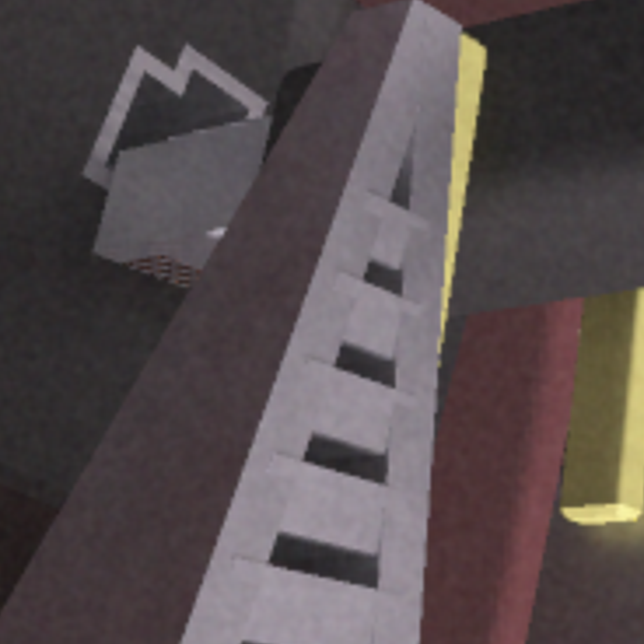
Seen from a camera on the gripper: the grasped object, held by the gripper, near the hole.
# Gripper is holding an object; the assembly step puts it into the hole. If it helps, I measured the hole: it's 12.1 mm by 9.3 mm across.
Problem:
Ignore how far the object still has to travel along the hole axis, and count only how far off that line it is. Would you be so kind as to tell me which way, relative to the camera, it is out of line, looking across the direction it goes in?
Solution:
Toward the camera
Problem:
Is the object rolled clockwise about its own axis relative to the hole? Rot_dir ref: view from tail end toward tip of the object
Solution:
no
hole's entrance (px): (193, 162)
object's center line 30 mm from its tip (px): (551, 160)
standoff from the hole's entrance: 0.2 mm
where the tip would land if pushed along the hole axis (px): (174, 231)
